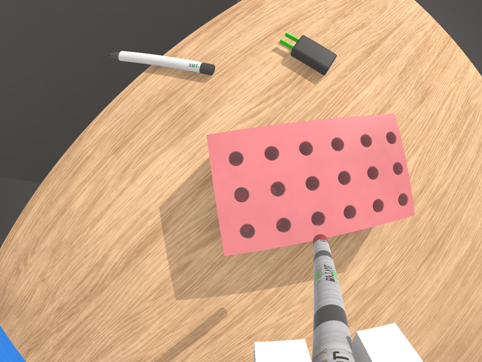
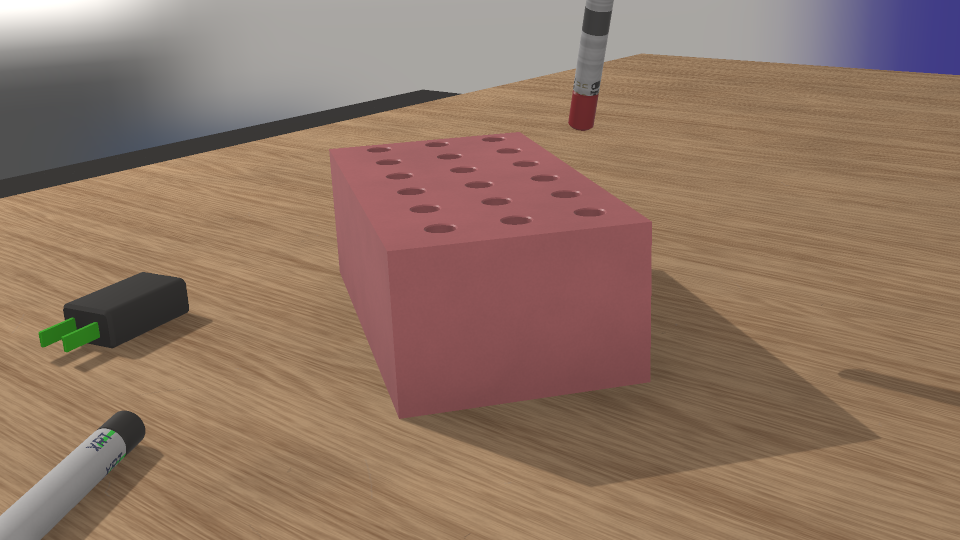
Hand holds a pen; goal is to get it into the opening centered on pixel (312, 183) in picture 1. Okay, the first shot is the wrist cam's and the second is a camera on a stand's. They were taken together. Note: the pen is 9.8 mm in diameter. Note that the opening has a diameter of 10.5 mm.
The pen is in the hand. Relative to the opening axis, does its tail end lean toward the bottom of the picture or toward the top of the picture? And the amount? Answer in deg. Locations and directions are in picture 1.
down, 7 deg
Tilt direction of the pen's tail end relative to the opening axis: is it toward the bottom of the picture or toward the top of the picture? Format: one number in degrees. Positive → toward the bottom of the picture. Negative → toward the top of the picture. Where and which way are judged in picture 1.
+7
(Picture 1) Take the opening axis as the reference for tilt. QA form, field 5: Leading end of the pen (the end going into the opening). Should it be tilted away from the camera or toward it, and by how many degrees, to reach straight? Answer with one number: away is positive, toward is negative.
-15°
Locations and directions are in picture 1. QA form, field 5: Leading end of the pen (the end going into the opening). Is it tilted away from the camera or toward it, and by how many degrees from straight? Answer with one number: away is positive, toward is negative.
15°
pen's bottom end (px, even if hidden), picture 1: (320, 241)
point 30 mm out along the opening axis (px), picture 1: (326, 179)
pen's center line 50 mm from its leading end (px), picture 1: (323, 267)
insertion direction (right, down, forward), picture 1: [0.00, 0.09, 1.00]
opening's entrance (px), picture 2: (479, 184)
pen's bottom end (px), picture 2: (580, 126)
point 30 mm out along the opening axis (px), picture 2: (476, 107)
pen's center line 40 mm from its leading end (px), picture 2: (595, 26)
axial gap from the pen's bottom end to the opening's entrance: 21 mm
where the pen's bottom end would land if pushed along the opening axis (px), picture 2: (581, 178)
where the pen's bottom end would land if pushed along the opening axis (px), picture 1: (311, 237)
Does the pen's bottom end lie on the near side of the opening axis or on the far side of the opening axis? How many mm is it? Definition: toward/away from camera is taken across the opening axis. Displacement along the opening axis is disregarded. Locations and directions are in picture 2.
far side, 4 mm
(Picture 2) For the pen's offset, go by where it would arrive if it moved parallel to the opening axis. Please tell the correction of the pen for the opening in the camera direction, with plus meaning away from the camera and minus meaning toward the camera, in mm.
-4 mm
